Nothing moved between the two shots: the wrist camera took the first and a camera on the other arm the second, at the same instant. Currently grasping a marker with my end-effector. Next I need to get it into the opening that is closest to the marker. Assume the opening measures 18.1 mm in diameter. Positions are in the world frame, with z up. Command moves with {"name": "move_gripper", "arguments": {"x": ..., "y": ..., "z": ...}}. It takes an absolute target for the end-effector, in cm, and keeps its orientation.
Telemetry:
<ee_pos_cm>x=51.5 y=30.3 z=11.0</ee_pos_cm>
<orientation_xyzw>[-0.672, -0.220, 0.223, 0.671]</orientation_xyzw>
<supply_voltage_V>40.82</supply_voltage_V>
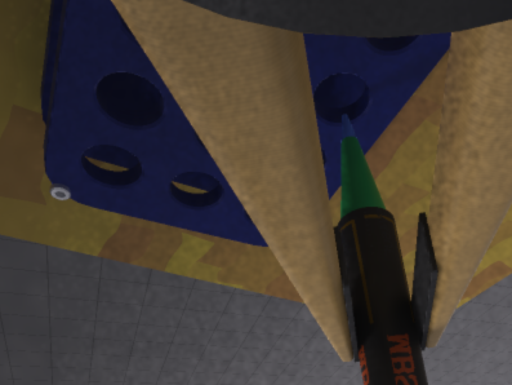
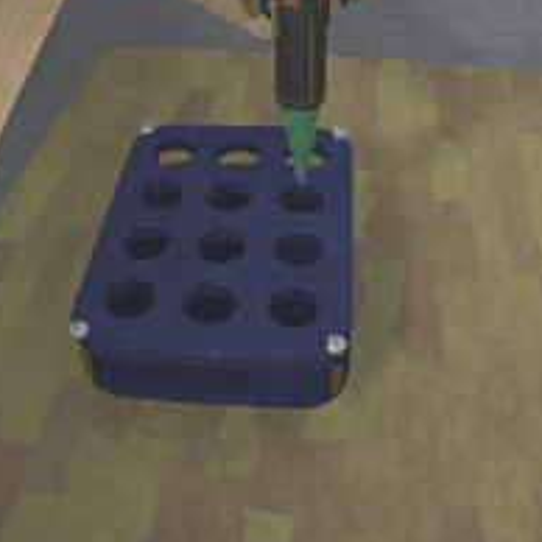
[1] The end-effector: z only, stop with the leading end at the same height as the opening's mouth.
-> {"name": "move_gripper", "arguments": {"x": 51.5, "y": 30.3, "z": 10.4}}
